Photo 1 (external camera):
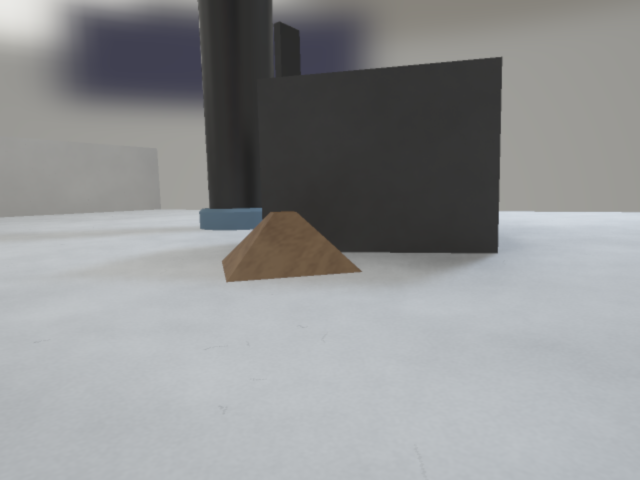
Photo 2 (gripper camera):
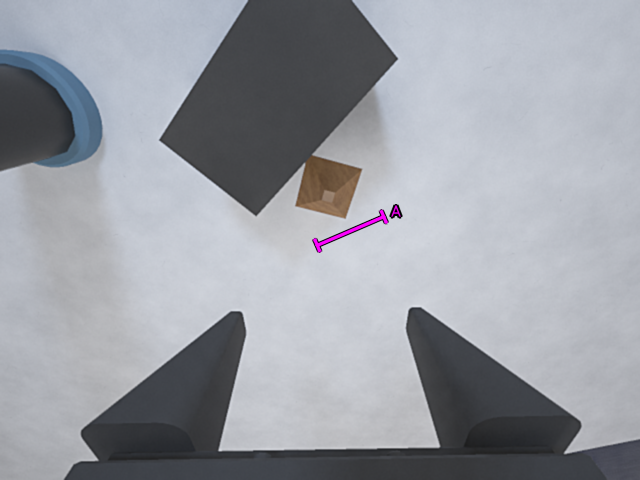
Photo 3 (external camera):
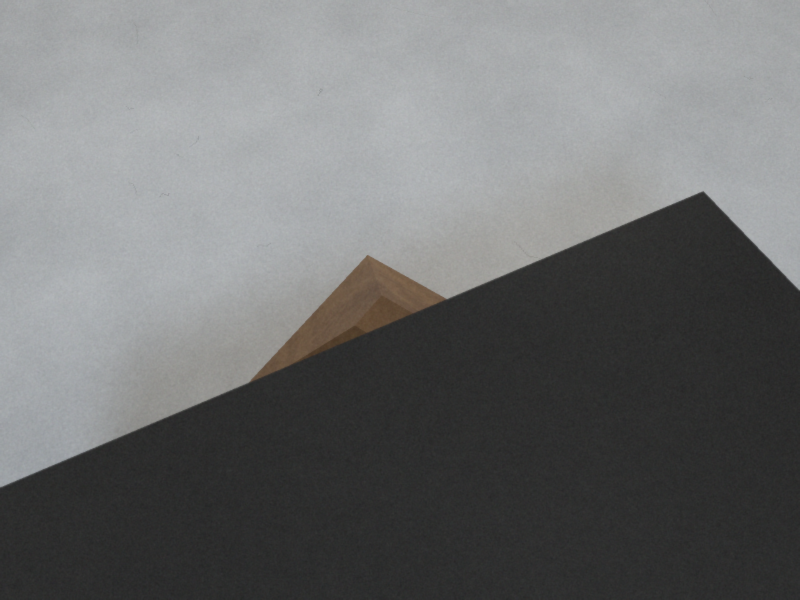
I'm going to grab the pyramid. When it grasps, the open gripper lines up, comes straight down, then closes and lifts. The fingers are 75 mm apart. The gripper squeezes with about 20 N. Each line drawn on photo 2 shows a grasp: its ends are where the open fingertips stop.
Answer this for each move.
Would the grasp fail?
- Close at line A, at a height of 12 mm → Yes
